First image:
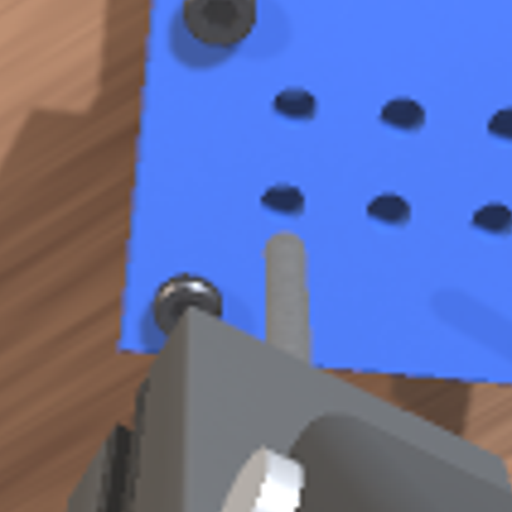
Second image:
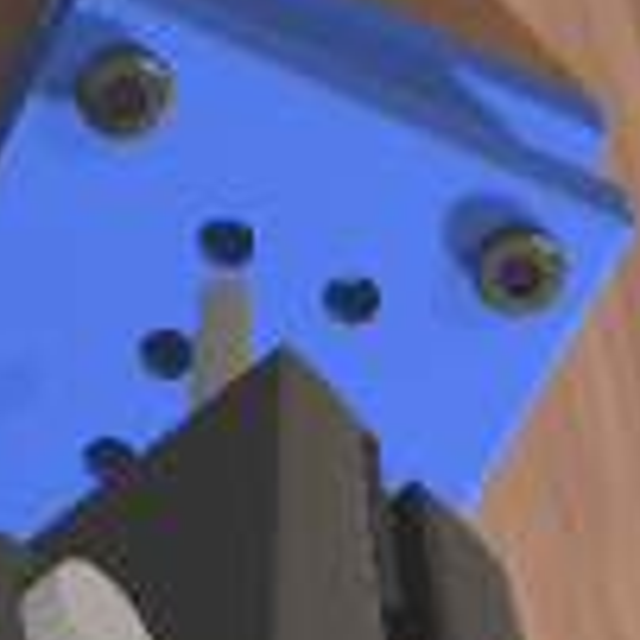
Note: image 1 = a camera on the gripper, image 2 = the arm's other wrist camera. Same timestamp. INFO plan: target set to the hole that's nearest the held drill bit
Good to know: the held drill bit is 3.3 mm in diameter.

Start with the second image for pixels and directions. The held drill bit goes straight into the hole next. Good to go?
Yes. It's lined up and straight, so slide it straight in.

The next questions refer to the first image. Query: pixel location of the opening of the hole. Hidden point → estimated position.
(282,203)

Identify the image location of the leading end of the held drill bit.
(284,247)

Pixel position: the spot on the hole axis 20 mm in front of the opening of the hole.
(288,328)

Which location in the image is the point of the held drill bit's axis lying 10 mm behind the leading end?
(287,311)

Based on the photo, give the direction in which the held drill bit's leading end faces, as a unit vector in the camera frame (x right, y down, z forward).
[-0.01, -0.35, 0.94]

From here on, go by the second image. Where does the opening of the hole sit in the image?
(225,243)

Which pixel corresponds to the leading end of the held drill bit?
(223,300)

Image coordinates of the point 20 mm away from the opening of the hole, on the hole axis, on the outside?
(218,403)

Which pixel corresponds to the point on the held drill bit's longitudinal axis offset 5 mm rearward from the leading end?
(221,339)

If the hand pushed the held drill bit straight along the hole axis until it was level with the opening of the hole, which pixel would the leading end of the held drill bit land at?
(225,243)

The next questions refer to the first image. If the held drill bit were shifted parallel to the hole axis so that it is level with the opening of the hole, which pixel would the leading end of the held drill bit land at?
(282,203)
